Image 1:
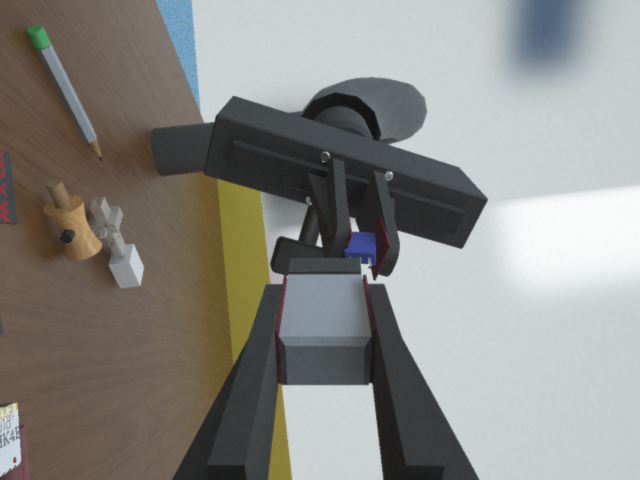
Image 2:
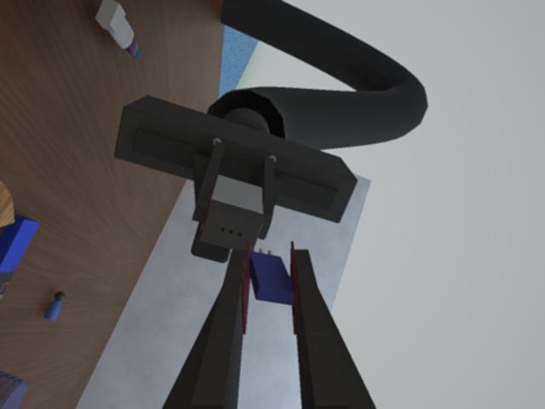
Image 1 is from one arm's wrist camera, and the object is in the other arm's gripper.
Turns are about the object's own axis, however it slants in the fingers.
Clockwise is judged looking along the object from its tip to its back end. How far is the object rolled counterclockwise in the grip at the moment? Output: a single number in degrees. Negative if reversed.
15.0

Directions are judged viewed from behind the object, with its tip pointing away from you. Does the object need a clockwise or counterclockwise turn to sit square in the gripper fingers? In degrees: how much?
15.0 degrees counterclockwise

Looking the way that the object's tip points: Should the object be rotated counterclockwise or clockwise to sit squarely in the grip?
counterclockwise

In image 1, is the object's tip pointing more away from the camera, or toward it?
toward
